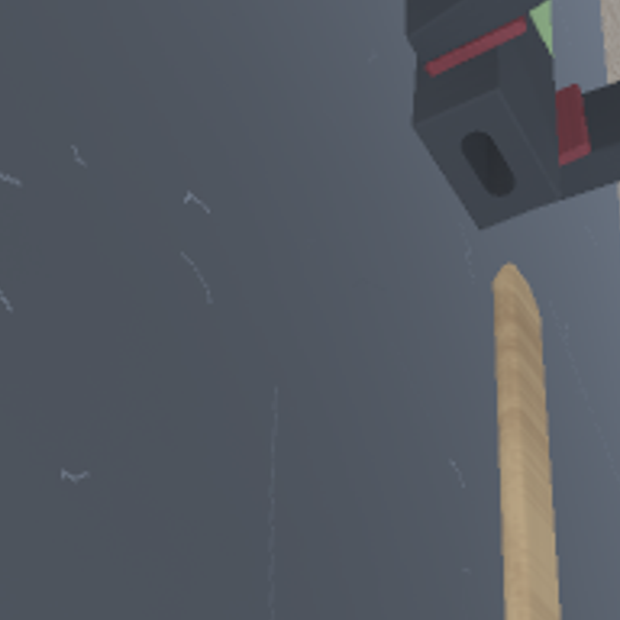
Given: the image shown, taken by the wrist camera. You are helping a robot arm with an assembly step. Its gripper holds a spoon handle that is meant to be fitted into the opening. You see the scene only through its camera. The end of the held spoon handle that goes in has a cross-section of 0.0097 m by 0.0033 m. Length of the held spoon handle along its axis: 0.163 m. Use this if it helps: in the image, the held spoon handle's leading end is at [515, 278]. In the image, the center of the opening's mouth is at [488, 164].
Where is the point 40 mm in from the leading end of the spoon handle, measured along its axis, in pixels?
[528, 517]
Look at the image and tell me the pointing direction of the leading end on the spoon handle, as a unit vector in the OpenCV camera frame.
[-0.06, -0.79, 0.61]
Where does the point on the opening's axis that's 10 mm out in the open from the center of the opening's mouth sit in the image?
[488, 210]
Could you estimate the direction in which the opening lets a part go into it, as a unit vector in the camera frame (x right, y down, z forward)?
[-0.04, -0.76, 0.65]
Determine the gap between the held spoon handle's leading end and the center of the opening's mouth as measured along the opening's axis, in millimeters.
11.1 mm
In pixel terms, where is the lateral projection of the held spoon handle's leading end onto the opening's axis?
[488, 215]
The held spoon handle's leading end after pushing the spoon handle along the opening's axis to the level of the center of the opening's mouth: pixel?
[514, 227]
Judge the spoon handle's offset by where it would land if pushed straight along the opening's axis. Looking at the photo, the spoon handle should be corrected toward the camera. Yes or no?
Yes
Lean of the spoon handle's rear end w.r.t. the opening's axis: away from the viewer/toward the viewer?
Away
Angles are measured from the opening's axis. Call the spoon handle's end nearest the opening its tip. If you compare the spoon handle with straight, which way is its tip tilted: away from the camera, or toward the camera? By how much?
Toward the camera, 3 degrees
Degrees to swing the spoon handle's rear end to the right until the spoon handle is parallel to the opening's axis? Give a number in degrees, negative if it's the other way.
-1
